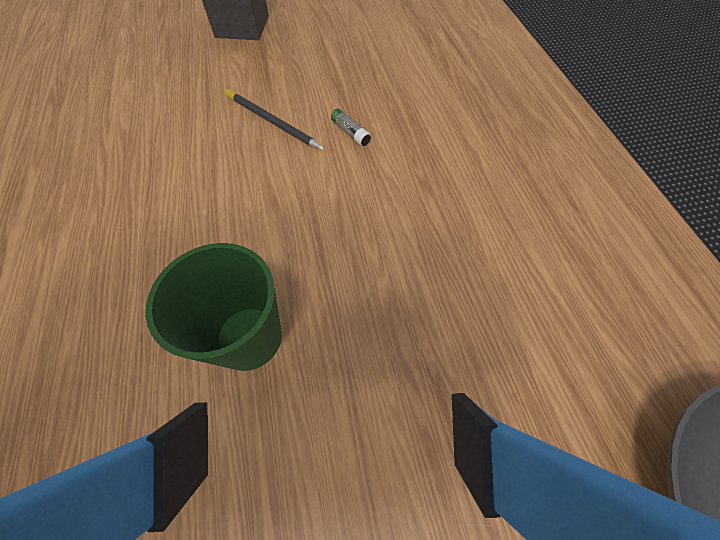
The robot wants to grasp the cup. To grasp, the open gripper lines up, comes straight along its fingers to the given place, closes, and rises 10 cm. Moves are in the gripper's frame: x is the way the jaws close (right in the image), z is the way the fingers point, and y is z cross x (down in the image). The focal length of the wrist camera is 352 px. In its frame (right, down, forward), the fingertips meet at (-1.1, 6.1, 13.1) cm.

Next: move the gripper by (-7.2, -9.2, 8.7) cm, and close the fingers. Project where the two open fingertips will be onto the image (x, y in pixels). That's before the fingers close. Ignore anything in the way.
(148, 233) and (293, 230)

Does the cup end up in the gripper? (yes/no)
no
